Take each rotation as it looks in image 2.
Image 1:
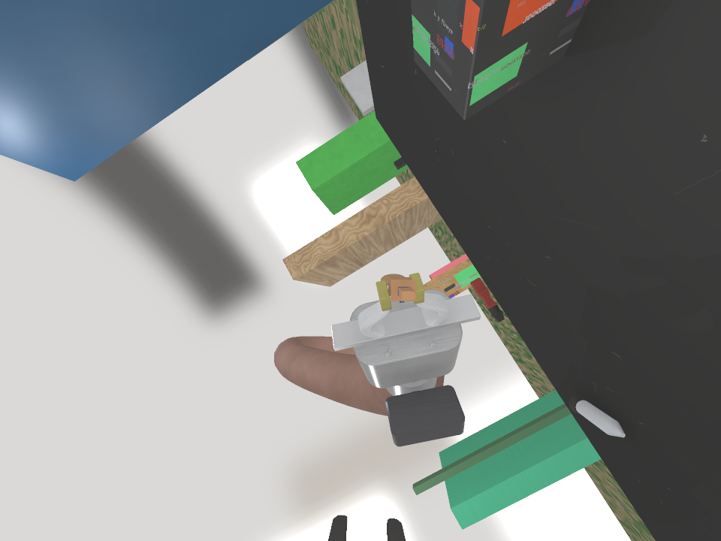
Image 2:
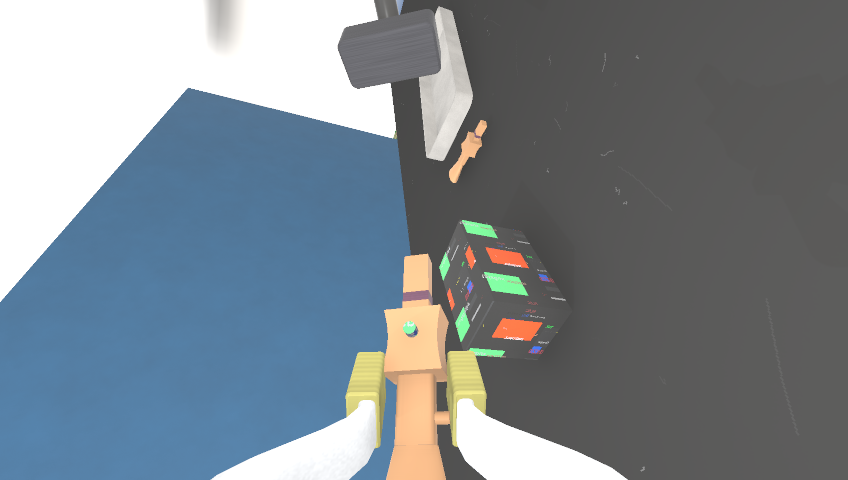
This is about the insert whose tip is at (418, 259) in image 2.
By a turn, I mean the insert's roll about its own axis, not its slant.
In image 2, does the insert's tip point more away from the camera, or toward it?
away
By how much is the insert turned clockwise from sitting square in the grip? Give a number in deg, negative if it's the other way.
-14.1
